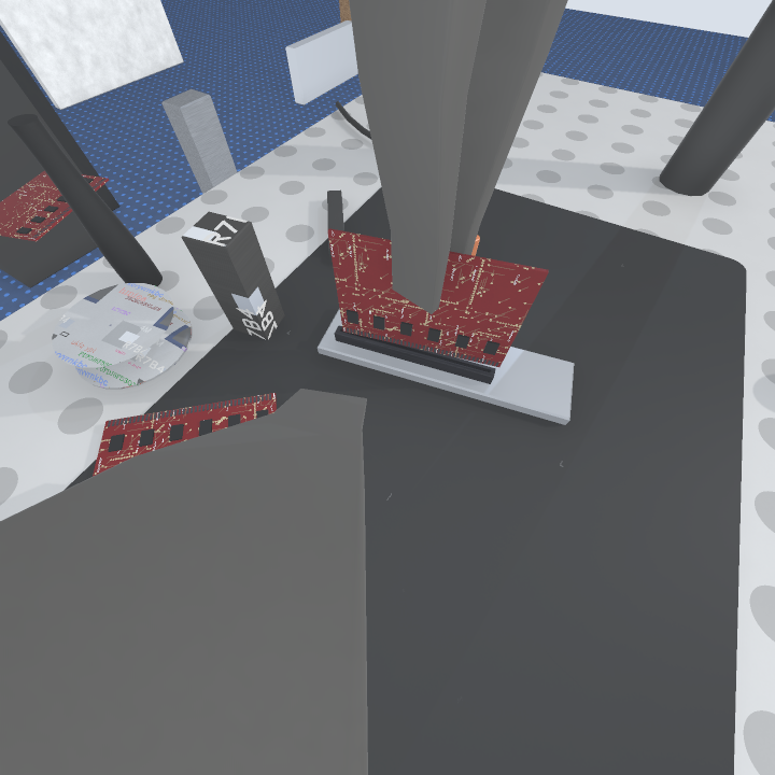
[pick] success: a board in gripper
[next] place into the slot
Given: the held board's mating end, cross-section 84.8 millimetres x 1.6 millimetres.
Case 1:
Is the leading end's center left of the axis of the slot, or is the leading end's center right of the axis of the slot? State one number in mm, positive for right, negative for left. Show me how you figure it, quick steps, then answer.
Leading end at [419, 347], slot at [412, 349]
Gap along the axis ≈ 3.3 mm
Pushed straight in, it lands at [418, 351]
Its miss has a component of 6.3 px right
Scale that way ≈ 1.86 px/mm
Offset = 6.3 / 1.86 = 3.4 mm
=> 3.4
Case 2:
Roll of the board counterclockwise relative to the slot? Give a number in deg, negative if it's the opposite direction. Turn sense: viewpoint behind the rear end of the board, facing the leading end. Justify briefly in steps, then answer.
Across its leading end, its midline runs from [347, 331] to [495, 365]
Matched to the slot, that would run from [348, 328] to [495, 368]
So it's rolled about 3° counterclockwise
=> 3
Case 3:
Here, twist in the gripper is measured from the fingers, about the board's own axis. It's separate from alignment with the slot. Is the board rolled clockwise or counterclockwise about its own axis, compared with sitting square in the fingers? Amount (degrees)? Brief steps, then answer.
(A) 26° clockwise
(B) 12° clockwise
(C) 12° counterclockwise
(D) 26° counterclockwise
Across its leading end, its midline runs from [347, 331] to [495, 365]
Square in the fingers, that would run from [364, 309] to [483, 392]
So it's rolled about 26° counterclockwise
=> D
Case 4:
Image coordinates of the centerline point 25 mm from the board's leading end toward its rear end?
[424, 315]
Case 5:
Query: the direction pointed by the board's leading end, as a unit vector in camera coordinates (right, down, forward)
[-0.01, 0.52, 0.86]
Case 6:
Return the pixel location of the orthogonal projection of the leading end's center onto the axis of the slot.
[413, 346]
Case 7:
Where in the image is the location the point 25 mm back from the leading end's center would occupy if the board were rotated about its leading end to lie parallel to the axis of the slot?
[424, 315]
